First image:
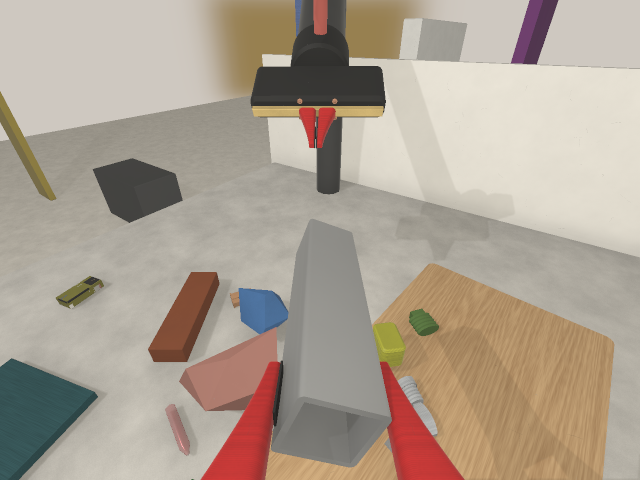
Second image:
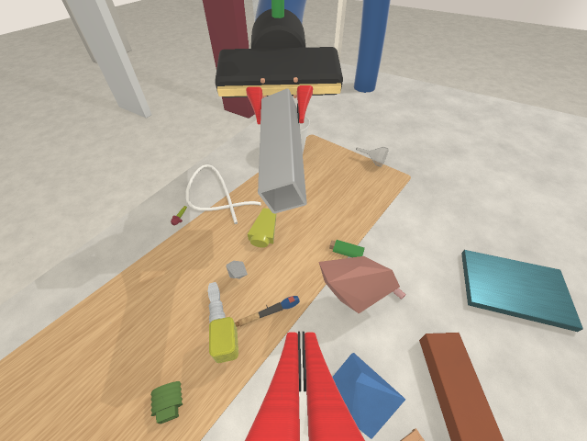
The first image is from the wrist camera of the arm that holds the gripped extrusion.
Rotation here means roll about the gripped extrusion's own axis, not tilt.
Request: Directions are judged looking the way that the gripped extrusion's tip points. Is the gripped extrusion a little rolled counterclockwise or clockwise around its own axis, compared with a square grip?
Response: clockwise
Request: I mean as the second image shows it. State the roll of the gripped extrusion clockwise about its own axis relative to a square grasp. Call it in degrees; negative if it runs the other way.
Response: -21
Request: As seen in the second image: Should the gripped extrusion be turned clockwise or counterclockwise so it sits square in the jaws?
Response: clockwise
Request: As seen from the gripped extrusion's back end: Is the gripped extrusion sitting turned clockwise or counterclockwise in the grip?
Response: clockwise
